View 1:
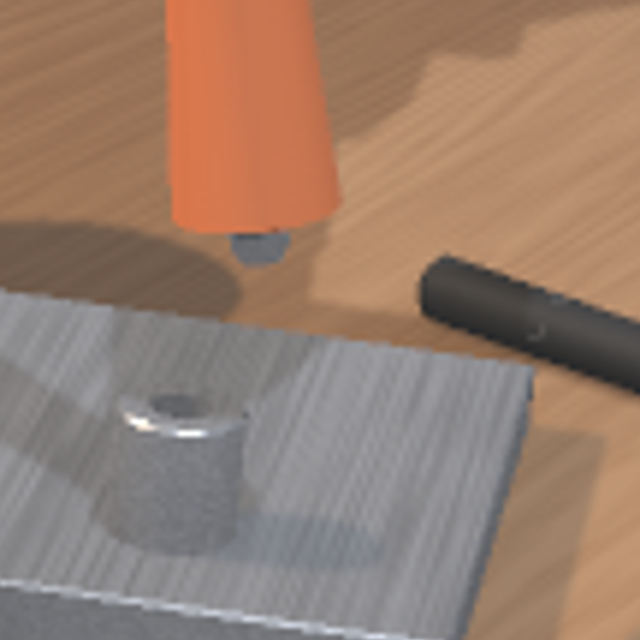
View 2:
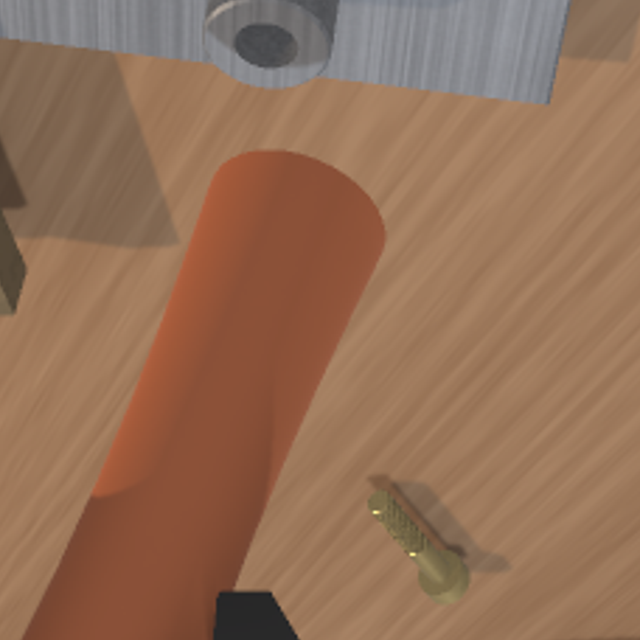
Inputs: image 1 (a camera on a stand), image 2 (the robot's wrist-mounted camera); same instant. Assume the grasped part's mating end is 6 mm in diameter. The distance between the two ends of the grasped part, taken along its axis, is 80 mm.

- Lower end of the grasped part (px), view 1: (261, 259)
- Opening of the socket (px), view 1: (182, 406)
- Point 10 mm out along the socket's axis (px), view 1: (190, 314)
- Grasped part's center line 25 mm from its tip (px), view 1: (238, 16)
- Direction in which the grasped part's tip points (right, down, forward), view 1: [0.09, 0.94, 0.32]
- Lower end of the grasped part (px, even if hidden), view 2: (312, 178)
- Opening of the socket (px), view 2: (266, 46)
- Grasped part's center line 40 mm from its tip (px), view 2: (165, 531)
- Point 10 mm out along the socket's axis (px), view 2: (252, 118)
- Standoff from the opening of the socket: 17 mm
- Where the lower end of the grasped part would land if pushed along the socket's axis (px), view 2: (331, 51)
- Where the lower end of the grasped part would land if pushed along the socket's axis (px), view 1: (246, 414)
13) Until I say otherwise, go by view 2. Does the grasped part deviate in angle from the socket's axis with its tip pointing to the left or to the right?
Right
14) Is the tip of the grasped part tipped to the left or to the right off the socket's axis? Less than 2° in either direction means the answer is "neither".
Right
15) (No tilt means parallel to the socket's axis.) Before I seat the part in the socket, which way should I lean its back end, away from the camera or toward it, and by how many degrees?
Away from the camera, by 2 degrees.
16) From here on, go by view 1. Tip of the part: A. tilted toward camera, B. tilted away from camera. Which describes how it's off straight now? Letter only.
A
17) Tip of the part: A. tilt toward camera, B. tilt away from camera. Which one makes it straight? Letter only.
B
